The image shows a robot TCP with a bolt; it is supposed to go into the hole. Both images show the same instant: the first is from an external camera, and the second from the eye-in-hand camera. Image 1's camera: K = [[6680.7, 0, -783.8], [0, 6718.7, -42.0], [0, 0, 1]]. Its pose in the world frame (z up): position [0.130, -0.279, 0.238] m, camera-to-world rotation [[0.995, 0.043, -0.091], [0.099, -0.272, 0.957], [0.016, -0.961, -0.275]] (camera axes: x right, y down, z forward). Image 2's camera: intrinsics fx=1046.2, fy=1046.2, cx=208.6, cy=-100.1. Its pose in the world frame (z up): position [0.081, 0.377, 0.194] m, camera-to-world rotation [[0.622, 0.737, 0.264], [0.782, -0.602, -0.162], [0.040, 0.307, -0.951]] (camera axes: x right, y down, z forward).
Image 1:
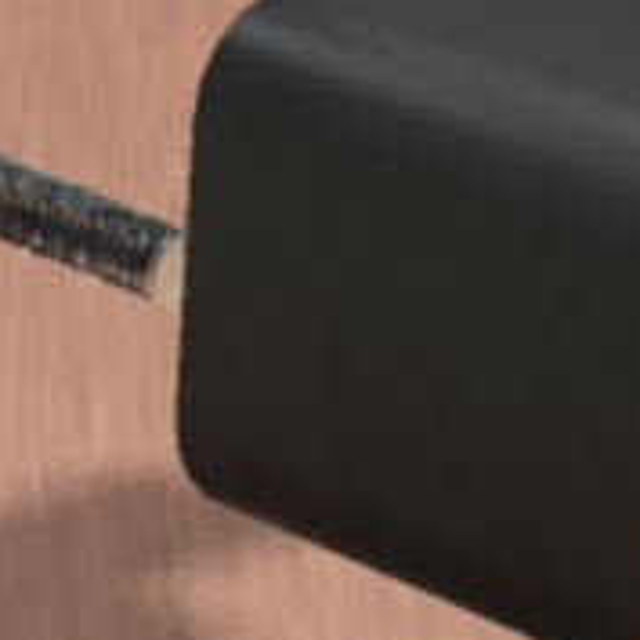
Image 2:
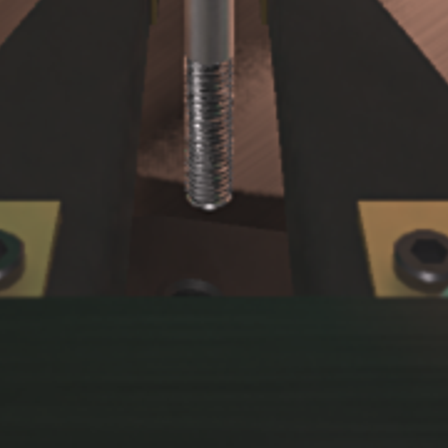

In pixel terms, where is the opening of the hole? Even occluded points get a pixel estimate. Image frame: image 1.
[290, 211]
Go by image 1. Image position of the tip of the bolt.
[177, 269]
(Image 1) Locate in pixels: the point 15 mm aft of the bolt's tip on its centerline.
[49, 217]
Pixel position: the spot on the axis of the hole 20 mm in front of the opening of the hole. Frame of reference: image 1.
[140, 155]
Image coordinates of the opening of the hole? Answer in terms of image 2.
[196, 300]
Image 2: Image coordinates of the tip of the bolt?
[209, 194]
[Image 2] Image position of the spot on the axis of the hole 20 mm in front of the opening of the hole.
[219, 197]
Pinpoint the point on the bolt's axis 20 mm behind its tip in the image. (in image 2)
[209, 95]
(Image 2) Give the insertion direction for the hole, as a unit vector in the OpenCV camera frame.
[-0.19, 0.94, 0.30]
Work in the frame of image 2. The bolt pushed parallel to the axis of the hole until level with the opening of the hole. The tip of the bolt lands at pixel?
[194, 263]
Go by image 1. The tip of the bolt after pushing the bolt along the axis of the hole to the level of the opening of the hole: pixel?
[282, 311]
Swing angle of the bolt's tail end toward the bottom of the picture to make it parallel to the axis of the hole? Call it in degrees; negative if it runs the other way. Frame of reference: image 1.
+1
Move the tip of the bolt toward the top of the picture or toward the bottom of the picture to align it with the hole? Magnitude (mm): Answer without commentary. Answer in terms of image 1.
9 mm up
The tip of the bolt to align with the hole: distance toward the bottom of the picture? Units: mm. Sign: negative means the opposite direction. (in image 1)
-9
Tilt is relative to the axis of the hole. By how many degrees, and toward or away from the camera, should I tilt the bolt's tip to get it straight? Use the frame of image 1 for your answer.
12 degrees, toward the camera.
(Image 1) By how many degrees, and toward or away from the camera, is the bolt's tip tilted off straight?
12 degrees, away from the camera.
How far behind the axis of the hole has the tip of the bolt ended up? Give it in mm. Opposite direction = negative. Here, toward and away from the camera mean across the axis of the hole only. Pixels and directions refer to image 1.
+4
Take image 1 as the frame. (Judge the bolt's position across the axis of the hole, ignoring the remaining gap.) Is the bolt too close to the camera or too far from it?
Too far
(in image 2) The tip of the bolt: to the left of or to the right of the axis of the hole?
left
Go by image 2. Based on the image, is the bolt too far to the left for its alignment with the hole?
Yes
